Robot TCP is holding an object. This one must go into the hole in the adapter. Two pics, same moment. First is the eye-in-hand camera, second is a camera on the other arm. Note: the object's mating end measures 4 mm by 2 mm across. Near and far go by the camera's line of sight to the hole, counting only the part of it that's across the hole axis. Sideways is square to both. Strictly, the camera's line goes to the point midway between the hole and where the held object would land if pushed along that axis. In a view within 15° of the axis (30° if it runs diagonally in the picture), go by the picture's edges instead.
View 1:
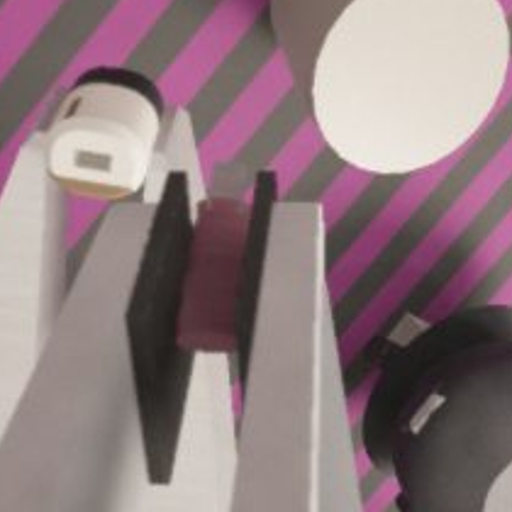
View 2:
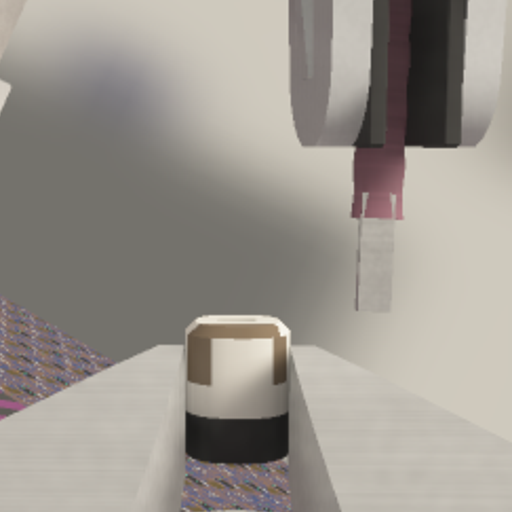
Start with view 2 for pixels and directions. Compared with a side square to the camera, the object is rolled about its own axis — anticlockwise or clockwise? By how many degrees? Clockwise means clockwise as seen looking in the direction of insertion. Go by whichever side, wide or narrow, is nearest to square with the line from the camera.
Unclear from this view: probably between 3° clockwise and 27° anticlockwise. A closer look or another angle would help.
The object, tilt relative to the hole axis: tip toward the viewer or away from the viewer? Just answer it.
Toward
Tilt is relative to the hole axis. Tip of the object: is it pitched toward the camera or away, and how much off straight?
Toward, 8°
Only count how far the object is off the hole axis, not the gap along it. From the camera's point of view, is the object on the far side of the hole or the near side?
The far side
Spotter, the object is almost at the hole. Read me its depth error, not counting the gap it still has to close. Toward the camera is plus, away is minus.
-3.5 mm
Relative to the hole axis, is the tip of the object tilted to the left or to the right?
Left
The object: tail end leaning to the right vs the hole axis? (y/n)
Yes
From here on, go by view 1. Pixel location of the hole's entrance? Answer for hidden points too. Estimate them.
[92, 160]
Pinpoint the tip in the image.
[229, 169]
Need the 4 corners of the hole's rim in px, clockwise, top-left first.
[73, 148], [112, 155], [110, 173], [72, 166]
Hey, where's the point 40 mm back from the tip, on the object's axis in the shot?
[210, 342]
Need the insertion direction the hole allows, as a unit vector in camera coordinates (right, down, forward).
[0.00, -0.53, 0.85]
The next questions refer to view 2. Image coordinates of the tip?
[372, 311]
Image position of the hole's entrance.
[236, 319]
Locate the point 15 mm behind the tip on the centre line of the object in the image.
[378, 187]
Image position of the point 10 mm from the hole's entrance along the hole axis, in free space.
[237, 236]
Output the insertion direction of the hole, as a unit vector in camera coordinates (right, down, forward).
[0.00, 0.99, 0.14]
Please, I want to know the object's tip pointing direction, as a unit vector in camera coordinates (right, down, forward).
[-0.04, 1.00, 0.00]
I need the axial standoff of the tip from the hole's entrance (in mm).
0.8 mm
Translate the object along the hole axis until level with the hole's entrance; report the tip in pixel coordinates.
[372, 317]
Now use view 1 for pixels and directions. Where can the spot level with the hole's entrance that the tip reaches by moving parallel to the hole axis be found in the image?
[230, 166]
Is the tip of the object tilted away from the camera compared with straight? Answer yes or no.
yes
